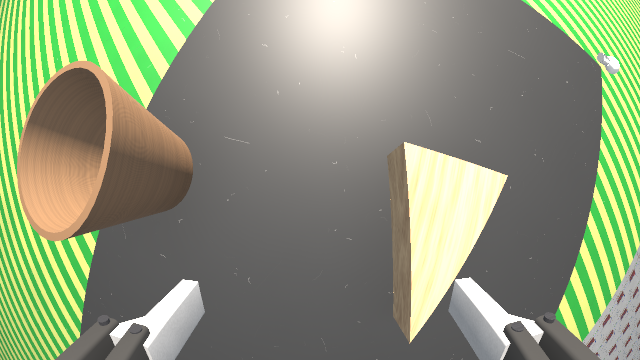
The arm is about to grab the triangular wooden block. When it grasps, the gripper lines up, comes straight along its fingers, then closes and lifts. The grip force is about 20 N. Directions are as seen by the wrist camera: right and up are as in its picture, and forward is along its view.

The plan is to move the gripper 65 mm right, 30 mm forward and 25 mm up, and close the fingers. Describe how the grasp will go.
It's held firmly, and lifts cleanly.
